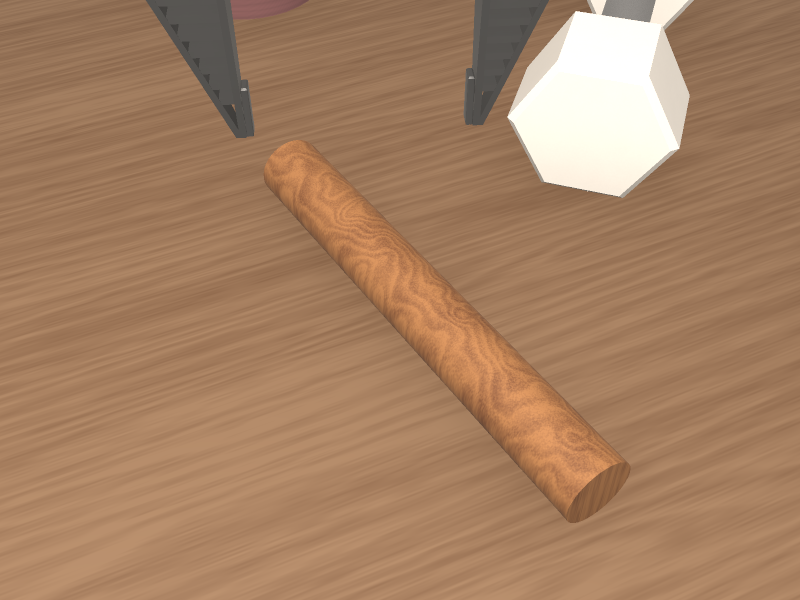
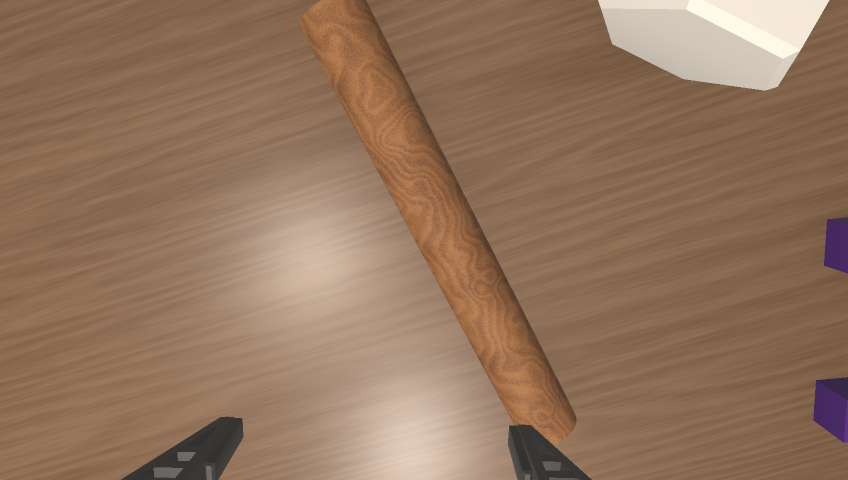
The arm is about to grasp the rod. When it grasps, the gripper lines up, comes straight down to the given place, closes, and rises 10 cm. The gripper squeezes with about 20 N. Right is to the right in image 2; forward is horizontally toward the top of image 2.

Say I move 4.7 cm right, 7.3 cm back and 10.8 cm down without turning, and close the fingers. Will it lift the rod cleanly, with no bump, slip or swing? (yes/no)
no

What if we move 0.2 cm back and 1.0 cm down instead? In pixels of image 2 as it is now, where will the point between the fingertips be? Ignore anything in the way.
(380, 414)

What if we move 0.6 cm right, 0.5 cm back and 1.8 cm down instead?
(405, 406)

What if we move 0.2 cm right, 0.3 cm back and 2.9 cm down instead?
(391, 379)

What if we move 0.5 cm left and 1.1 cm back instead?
(356, 474)
